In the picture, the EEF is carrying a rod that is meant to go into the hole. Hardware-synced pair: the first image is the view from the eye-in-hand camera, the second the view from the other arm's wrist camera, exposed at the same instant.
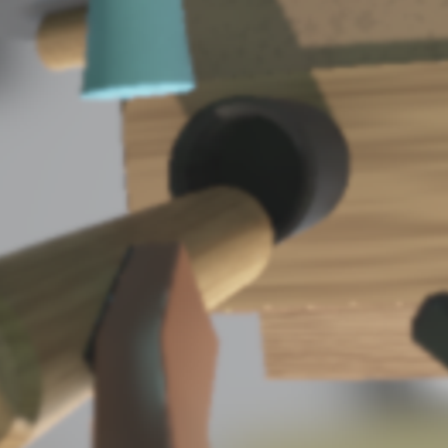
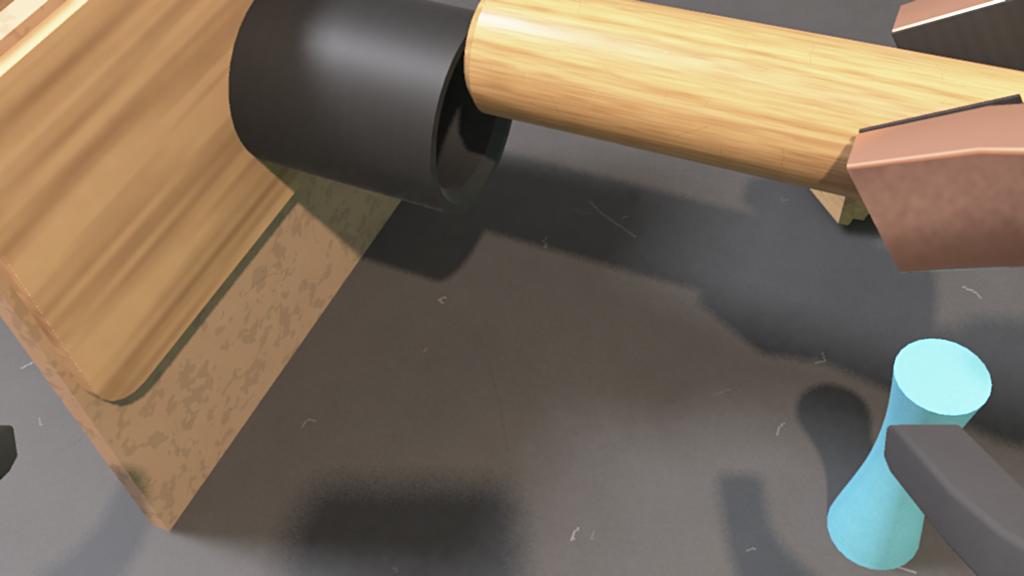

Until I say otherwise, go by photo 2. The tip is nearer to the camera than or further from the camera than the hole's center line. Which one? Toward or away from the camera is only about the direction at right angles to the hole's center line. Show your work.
Photo 2: tip at (489, 44), hole at (477, 116)
Photo 1: tip at (226, 236), hole at (239, 175)
Let g be the gap along the axis, d the offset away from photo 2's camera, and s the offset downward in photo 2
s ≈ -12.7 mm
In photo 2 it looks -0.9 mm out along the axis: 0.93 g + 0.38 d + 0.01 s = -0.9
In photo 1 it looks 13.2 mm across the axis (down is positive): -0.75 d - 0.66 s = 13.2
Solving: g = 1.8 mm, d = -6.4 mm
=> nearer

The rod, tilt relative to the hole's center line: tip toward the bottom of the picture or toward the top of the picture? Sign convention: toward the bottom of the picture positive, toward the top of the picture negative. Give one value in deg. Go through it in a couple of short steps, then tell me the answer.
Tip at (489, 44)
50 mm back along its center line: (774, 103)
If it were straight, that would be at (773, 108)
The difference has a component of 4.4 px toward the top of the picture
At about 6.47 px/mm, that's 4.4 / 6.47 = 0.7 mm
Its back end leans asin(0.7 / 50) = 1° that way, so its tip points toward the bottom of the picture
=> 1

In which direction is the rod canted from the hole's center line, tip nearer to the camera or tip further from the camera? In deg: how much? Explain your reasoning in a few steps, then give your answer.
Tip at (489, 44)
50 mm back along its center line: (774, 103)
If it were straight, that would be at (773, 108)
The difference has a component of 0.5 px nearer to the camera
At about 0.77 px/mm, that's 0.5 / 0.77 = 0.6 mm
Its back end leans asin(0.6 / 50) = 1° that way, so its tip points further from the camera
=> further, 1 deg

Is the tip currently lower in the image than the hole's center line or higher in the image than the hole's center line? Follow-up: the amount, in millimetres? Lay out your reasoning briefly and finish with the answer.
Tip at (489, 44), hole at (477, 116)
Gap along the axis ≈ 1.8 mm
Pushed straight in, it lands at (479, 42)
Its miss has a component of 72.6 px toward the top of the picture
Scale that way ≈ 5.7 px/mm
Offset = 72.6 / 5.7 = 12.7 mm
=> higher, 12.7 mm
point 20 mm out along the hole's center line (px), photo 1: (210, 181)
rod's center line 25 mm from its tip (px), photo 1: (187, 255)
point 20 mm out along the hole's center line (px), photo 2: (579, 142)
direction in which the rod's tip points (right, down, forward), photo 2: [-0.91, -0.26, 0.32]
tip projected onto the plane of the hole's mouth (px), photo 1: (228, 235)

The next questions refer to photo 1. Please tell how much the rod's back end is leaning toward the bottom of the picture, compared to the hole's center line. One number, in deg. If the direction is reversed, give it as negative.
1

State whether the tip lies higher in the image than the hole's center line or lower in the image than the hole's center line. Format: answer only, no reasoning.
lower

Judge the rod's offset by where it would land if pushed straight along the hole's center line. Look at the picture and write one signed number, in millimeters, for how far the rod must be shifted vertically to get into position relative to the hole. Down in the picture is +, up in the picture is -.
-12.6 mm
